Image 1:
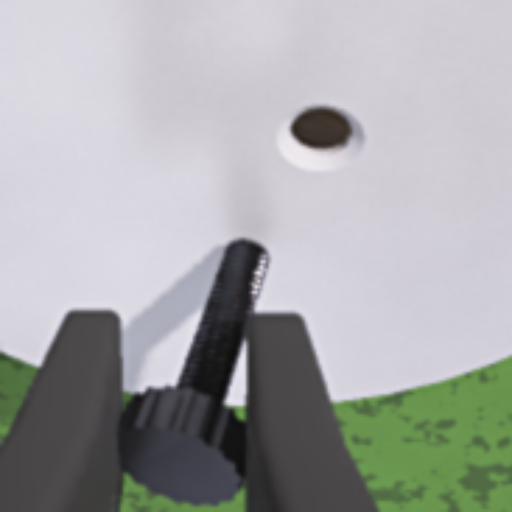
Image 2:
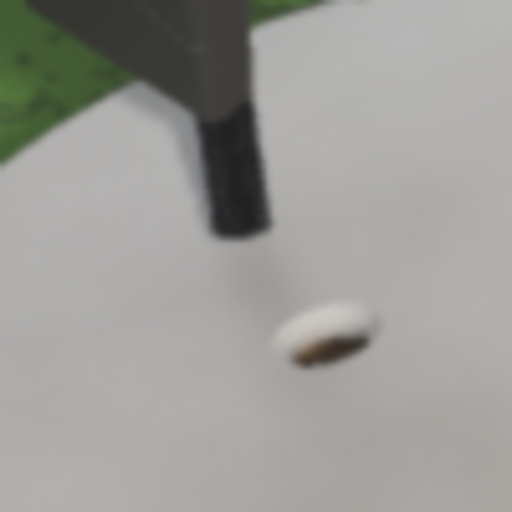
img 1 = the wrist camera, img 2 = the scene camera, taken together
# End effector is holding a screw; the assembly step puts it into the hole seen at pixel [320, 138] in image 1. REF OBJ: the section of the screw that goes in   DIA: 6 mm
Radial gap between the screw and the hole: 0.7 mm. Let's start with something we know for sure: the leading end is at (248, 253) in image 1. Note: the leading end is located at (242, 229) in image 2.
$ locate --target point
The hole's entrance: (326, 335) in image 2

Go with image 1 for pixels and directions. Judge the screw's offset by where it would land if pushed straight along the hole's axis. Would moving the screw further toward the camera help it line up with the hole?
Yes

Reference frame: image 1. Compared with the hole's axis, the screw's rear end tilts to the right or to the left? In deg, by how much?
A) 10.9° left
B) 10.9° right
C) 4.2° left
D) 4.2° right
A

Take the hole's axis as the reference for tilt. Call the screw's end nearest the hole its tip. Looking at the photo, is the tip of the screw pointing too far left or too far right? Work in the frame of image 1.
It's pointing too far right.
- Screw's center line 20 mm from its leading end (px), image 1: (204, 382)
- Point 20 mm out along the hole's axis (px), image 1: (319, 266)
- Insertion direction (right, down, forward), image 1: [0.09, -0.63, 0.77]
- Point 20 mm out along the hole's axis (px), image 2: (268, 142)
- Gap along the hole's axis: 2 mm
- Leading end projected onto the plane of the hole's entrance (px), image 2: (248, 250)
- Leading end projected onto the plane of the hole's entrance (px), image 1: (249, 240)

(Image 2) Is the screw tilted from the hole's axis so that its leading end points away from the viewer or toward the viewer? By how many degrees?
7.7° toward

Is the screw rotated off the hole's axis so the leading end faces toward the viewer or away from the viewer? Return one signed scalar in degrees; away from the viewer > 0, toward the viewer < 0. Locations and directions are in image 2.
-7.7

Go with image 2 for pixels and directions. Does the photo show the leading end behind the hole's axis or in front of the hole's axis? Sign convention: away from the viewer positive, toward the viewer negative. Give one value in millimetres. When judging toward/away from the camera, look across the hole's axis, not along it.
19

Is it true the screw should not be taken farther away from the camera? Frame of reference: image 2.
Yes

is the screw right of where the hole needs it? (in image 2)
no

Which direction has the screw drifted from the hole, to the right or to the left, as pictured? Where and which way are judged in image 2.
It has drifted to the left.
